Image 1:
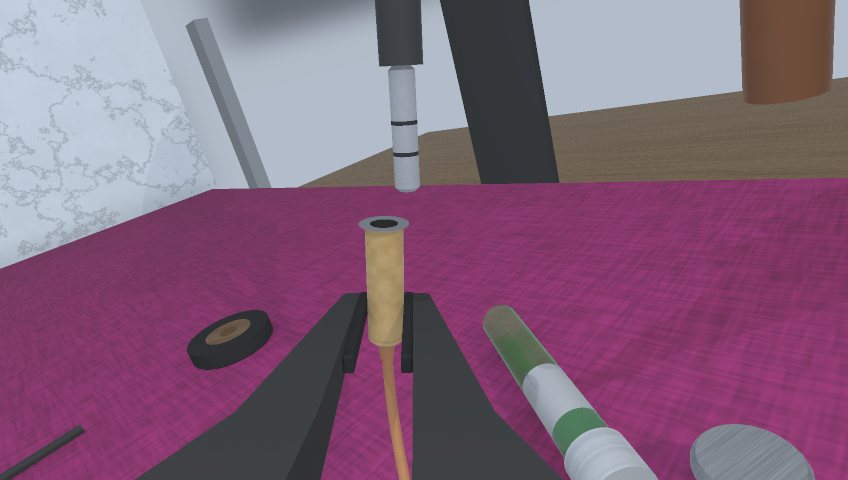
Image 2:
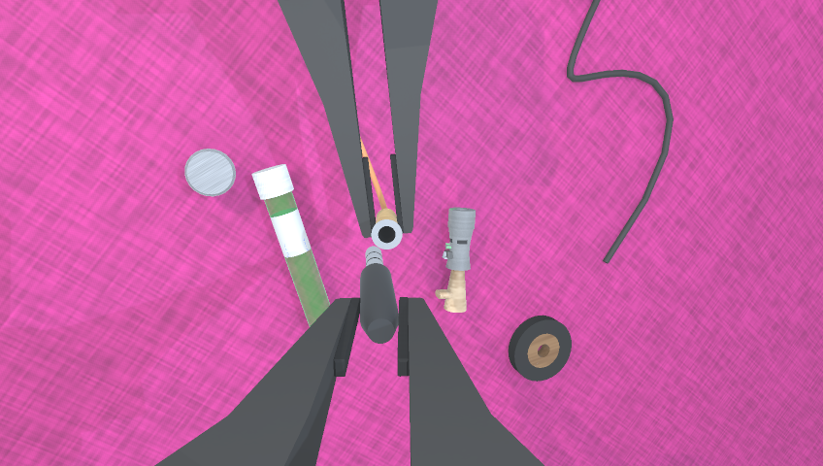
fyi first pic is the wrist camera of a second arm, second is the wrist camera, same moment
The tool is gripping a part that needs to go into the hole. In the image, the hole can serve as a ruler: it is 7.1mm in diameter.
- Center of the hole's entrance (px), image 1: (384, 223)
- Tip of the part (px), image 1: (407, 190)
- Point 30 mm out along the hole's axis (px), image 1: (381, 99)
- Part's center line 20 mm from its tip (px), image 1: (403, 109)
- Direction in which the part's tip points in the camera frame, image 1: [0.05, 0.94, 0.33]
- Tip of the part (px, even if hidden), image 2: (373, 253)
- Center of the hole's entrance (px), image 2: (386, 234)
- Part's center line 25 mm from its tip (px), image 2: (375, 273)
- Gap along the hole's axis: 7.3 mm
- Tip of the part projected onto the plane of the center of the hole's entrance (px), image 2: (373, 248)
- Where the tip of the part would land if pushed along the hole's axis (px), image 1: (407, 217)

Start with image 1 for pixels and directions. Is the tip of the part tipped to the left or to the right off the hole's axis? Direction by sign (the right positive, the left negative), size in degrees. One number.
3

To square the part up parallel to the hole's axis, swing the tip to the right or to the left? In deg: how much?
3 deg left

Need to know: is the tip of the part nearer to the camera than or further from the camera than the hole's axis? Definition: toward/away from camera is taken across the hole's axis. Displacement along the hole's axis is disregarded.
Further

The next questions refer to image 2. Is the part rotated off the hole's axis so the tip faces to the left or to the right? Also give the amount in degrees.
3 deg left
